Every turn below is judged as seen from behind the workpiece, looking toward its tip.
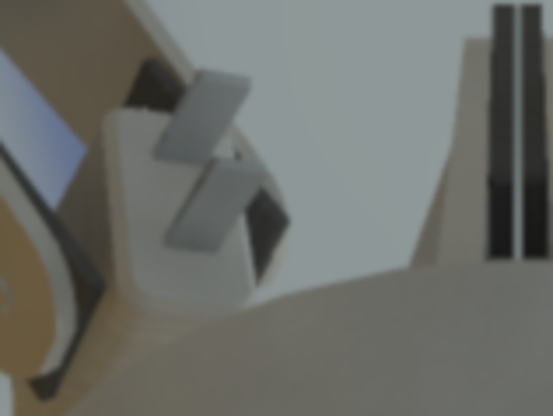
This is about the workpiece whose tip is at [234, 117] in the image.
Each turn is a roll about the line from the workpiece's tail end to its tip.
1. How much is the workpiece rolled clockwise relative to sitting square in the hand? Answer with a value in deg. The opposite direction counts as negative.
-27.3
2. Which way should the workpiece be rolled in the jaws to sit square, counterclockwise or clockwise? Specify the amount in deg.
clockwise, 27.3°
